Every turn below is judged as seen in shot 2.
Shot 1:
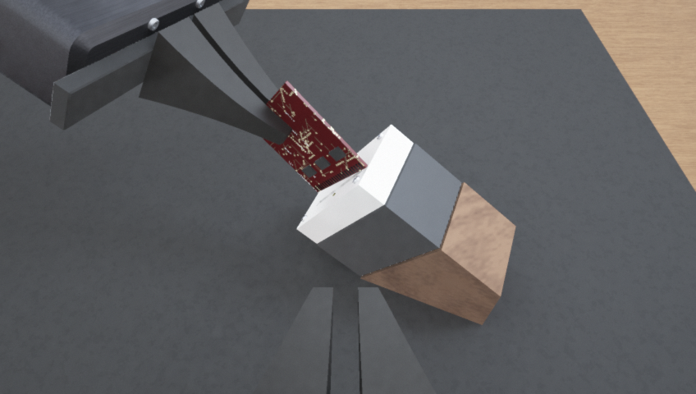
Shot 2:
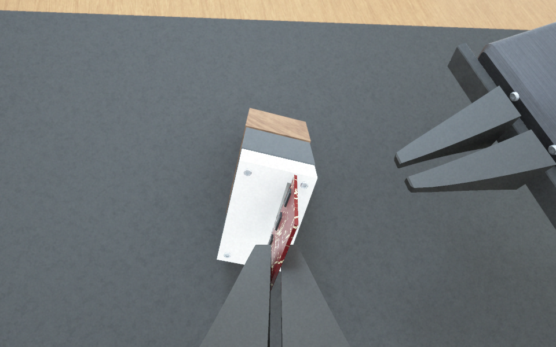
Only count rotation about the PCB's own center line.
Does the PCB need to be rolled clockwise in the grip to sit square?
No

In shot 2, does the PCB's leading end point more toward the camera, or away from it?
Away
